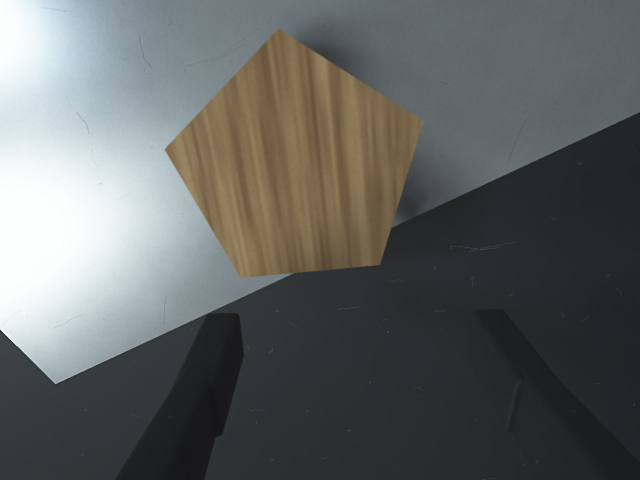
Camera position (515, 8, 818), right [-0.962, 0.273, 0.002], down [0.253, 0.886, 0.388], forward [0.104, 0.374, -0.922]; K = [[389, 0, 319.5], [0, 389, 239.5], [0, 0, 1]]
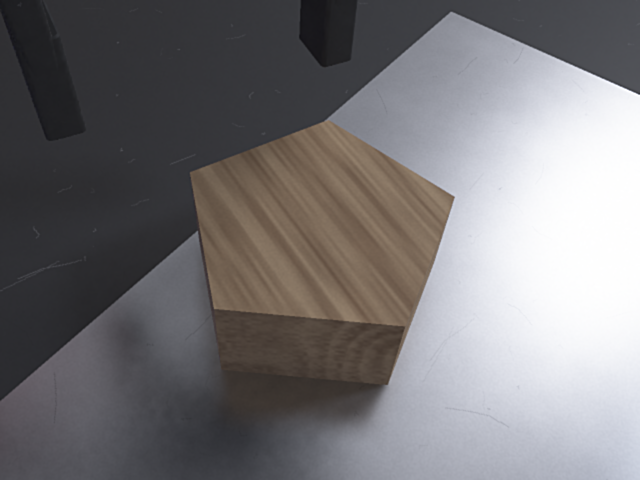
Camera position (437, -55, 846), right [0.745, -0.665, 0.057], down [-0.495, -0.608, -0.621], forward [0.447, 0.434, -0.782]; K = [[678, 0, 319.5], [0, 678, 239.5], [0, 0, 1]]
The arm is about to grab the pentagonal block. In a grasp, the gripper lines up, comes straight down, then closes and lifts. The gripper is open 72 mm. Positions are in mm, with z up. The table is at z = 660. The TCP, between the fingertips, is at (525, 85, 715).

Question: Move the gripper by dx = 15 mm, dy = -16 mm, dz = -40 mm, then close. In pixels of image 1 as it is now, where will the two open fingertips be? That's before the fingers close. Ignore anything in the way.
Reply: (212, 253) and (390, 250)

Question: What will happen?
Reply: It's held firmly, and lifts cleanly.

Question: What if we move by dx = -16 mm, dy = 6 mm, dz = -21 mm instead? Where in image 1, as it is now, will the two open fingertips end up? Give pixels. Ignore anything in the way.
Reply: (298, 302) and (492, 299)
